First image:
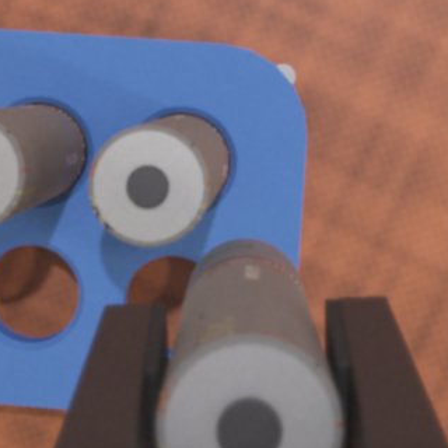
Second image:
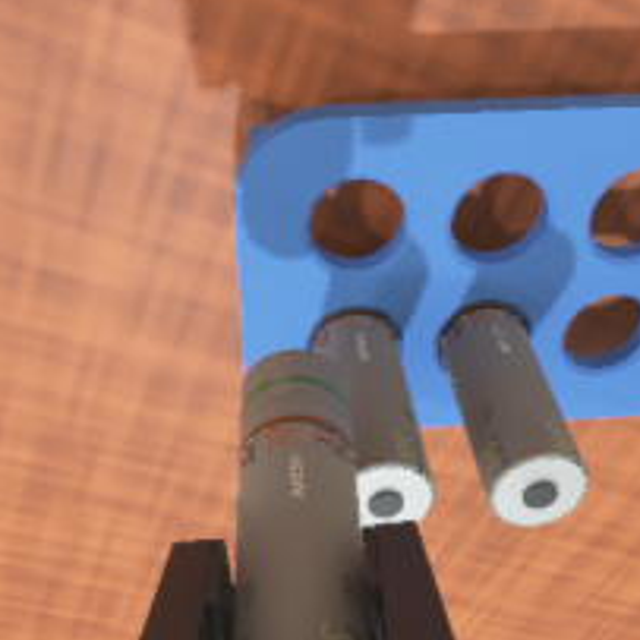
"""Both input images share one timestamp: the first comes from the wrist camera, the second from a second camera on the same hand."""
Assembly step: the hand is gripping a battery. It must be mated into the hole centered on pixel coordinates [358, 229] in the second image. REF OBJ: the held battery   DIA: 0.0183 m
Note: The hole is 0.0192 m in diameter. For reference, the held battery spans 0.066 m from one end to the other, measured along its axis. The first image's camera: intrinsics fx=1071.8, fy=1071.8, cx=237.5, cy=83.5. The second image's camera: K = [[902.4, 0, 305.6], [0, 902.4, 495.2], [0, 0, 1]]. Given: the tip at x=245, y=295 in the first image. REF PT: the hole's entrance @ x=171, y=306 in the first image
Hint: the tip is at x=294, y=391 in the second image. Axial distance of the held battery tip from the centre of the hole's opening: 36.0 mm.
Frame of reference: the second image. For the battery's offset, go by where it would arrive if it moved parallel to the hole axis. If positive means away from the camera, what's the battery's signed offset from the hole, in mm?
+7.9 mm

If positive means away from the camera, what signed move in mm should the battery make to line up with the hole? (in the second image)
-7.9 mm

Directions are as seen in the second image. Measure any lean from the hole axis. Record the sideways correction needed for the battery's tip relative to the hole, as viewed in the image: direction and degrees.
Left, 2.9°

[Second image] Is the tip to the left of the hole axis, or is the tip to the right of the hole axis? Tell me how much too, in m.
left, 0.0166 m

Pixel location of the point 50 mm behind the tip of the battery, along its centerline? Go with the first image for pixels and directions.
x=248, y=385

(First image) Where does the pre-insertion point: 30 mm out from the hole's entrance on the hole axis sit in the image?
x=150, y=344

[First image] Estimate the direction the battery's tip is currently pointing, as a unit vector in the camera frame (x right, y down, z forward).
[0.00, 0.00, 1.00]

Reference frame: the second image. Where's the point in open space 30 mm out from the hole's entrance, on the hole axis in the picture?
x=380, y=315

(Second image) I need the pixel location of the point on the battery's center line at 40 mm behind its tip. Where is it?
x=300, y=568

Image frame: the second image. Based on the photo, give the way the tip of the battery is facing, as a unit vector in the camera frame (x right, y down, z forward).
[-0.03, -0.70, 0.71]

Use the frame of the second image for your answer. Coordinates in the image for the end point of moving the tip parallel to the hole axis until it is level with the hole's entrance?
x=281, y=280

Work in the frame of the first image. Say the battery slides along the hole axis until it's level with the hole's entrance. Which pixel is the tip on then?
x=253, y=258

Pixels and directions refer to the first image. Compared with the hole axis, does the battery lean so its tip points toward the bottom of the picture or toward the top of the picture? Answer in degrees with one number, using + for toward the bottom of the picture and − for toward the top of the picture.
+0.1
